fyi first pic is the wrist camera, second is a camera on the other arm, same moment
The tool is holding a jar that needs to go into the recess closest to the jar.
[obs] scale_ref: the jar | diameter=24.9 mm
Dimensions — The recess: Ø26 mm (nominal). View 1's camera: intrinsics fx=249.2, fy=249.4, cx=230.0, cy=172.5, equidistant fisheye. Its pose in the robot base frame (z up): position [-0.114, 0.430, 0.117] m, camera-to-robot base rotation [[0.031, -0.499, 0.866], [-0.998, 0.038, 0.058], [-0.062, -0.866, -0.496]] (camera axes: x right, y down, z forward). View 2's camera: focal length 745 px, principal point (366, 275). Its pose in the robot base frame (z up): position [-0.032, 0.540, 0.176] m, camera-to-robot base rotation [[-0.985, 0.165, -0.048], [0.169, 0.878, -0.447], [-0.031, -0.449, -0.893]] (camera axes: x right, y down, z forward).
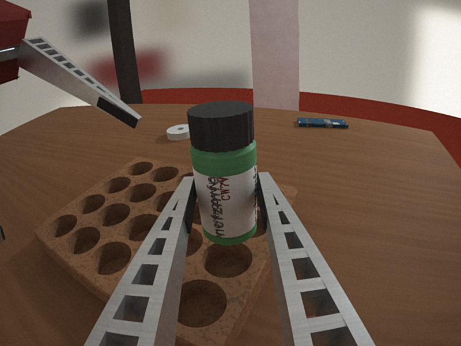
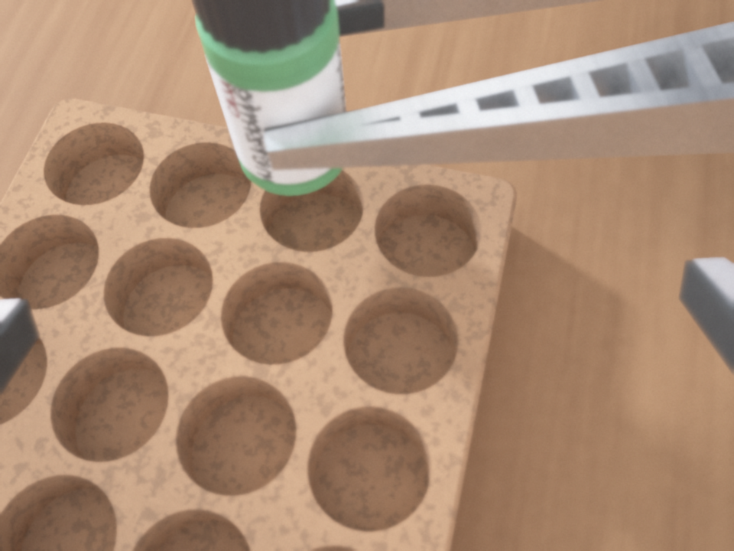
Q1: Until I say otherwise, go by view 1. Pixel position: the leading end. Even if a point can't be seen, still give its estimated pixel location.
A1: (229, 229)
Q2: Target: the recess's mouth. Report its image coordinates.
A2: (227, 257)
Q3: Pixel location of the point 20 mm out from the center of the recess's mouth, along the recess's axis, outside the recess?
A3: (223, 229)
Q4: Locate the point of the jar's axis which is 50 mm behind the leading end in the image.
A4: (221, 125)
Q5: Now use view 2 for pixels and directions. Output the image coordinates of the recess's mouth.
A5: (311, 206)
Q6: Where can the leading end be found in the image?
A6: (295, 153)
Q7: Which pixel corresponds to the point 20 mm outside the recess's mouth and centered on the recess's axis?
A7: (302, 158)
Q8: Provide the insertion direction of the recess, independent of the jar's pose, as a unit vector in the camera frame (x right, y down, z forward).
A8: [0.03, 0.45, 0.89]
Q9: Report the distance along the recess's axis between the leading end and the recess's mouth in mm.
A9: 18.7 mm
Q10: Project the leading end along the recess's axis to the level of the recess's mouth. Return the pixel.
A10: (303, 198)
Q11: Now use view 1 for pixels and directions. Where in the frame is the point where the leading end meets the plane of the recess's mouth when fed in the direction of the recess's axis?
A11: (232, 255)
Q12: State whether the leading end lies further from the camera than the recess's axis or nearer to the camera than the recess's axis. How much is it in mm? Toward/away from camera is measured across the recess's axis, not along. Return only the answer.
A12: Further, 1.3 mm
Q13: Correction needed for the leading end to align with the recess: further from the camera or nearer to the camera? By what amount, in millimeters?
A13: Nearer, 1.3 mm
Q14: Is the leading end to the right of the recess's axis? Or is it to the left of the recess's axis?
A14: Right
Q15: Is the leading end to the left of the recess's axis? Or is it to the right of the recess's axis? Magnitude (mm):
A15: Right, 2.8 mm
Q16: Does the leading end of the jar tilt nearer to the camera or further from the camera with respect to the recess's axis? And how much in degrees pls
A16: 0 degrees
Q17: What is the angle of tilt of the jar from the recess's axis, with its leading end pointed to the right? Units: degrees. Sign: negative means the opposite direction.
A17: 0
